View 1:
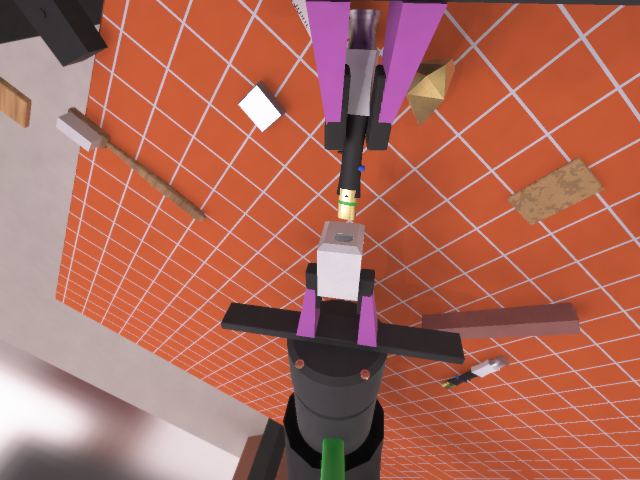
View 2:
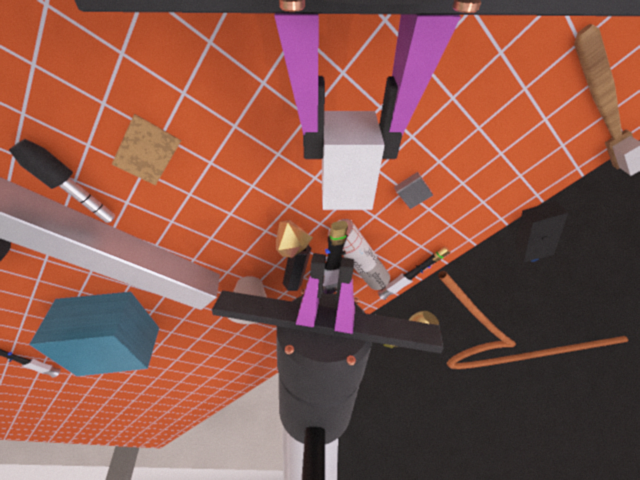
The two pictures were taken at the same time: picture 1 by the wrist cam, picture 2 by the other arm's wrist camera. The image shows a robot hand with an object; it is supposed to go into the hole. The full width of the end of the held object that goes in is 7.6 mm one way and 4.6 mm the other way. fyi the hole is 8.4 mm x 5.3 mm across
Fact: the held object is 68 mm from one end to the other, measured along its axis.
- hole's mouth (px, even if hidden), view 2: (343, 200)
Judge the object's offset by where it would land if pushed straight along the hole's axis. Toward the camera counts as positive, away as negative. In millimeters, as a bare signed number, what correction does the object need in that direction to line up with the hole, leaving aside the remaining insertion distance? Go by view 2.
-2.4
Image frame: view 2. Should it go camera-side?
No.
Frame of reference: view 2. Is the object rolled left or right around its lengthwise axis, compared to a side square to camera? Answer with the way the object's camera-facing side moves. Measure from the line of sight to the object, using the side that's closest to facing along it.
right
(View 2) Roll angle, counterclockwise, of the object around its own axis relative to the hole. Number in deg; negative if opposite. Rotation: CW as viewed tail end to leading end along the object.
-12
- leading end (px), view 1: (346, 217)
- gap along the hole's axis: 12.2 mm
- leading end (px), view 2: (339, 225)
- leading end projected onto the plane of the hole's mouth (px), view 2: (341, 204)
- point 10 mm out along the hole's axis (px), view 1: (344, 218)
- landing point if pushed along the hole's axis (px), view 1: (345, 241)
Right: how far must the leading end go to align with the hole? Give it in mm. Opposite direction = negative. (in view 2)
+0.7
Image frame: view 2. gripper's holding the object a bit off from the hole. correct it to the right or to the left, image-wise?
to the right
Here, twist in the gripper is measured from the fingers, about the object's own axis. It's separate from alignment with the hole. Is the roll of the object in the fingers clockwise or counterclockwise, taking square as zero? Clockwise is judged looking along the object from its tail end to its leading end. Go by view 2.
clockwise
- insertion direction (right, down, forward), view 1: [0.01, 0.79, 0.61]
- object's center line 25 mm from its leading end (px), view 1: (352, 155)
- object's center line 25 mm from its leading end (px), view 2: (335, 253)
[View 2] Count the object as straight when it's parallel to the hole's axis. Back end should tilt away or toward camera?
toward
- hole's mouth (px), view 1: (343, 237)
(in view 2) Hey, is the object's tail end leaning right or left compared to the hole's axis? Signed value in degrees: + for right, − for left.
-2
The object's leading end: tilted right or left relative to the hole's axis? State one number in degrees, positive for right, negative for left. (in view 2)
+2
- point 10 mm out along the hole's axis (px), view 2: (341, 218)
